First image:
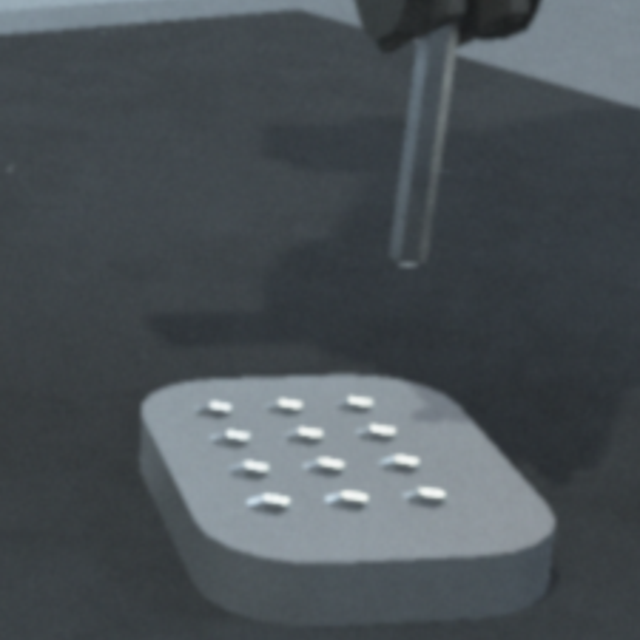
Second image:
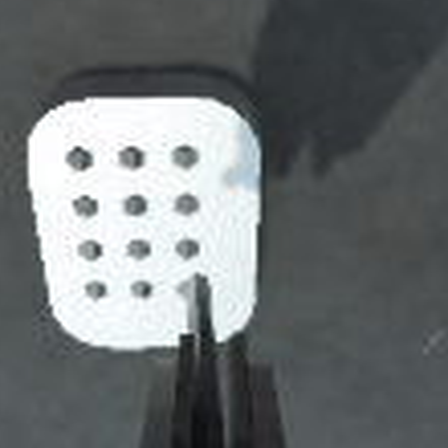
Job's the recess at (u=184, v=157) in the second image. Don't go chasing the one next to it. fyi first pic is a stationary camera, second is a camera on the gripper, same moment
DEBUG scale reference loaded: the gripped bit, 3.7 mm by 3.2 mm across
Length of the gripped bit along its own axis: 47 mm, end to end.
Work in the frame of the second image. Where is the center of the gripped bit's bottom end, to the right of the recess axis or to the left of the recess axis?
right

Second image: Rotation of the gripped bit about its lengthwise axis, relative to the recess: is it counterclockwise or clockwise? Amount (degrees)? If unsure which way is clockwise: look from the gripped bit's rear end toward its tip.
Can't tell exactly from this view: somewhere between 9° counterclockwise and 52° counterclockwise. A closer look or another angle would help.

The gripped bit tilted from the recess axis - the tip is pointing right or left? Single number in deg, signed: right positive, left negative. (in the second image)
-3

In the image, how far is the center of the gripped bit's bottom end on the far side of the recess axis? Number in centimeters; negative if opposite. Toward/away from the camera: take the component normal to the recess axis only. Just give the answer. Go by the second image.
0.75

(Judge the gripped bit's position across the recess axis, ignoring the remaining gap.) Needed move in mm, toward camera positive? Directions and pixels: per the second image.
7.5 mm
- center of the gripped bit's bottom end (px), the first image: [407, 261]
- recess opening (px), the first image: [356, 405]
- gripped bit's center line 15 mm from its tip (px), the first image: [427, 115]
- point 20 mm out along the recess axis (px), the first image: [368, 225]
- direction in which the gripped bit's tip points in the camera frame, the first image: [-0.08, 0.94, 0.32]
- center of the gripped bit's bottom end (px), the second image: [197, 281]
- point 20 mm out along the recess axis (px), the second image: [182, 245]
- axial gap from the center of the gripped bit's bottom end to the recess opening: 1.84 cm
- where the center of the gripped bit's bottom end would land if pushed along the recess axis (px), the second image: [198, 201]
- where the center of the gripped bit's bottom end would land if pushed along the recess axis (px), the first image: [394, 431]
